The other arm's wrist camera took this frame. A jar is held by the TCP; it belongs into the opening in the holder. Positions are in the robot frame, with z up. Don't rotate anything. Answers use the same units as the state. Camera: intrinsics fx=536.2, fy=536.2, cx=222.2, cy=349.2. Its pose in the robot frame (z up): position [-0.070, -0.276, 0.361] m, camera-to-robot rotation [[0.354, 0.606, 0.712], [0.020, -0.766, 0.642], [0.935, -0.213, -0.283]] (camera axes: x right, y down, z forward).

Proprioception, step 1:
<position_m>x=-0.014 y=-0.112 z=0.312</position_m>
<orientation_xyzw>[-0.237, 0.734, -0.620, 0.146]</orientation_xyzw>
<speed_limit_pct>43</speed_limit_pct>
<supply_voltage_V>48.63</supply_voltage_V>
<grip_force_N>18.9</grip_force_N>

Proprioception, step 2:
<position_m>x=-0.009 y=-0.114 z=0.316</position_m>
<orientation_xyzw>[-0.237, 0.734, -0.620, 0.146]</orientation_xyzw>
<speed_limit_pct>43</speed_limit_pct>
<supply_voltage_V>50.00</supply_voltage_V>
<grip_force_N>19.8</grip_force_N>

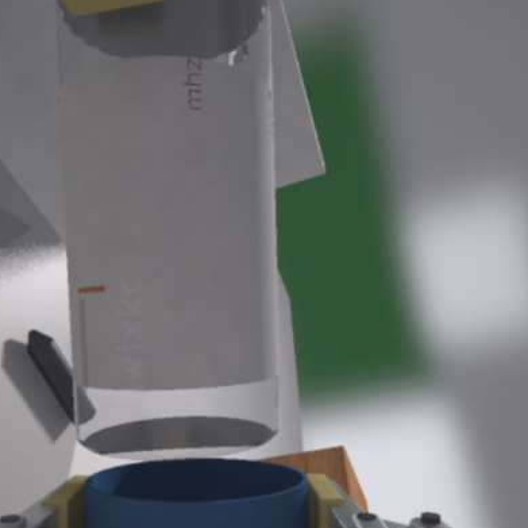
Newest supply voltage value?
50.00 V
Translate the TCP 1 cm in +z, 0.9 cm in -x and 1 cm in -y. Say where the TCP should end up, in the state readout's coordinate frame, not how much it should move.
x=-0.018 y=-0.124 z=0.326
